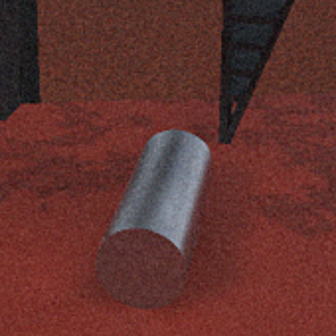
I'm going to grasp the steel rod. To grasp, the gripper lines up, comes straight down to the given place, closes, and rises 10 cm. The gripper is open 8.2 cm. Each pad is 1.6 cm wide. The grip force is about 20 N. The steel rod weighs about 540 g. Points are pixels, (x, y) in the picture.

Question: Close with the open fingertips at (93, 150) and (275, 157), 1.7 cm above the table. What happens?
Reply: A finger catches its edge, and pushes it aside.
